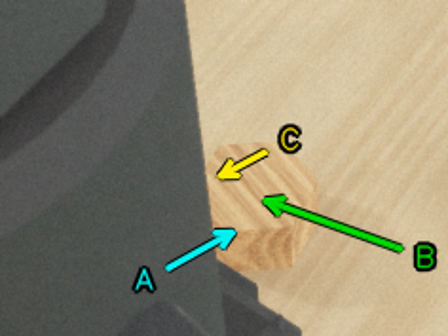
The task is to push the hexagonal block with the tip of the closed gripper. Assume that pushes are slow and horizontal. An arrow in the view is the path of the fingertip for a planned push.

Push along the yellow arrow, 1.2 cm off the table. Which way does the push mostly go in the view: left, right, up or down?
left

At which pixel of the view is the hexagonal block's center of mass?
(255, 206)

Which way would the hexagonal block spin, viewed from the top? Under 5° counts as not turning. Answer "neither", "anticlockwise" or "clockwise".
anticlockwise
